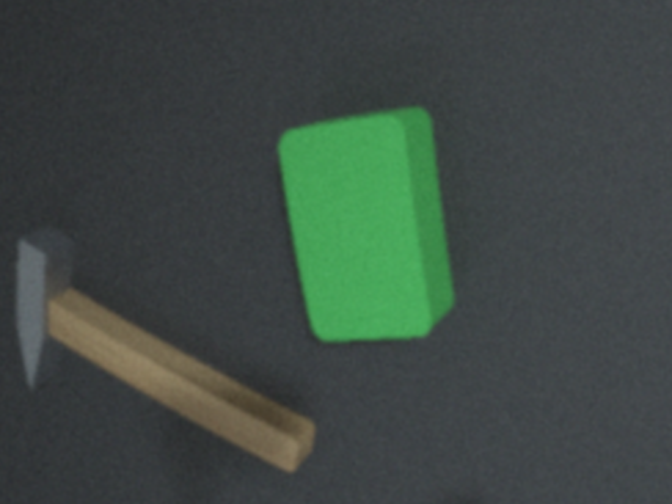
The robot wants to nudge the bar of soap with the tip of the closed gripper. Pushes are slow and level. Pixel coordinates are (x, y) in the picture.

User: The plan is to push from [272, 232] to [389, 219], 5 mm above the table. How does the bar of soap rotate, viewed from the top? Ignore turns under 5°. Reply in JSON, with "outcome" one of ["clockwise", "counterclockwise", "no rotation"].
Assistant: {"outcome": "no rotation"}
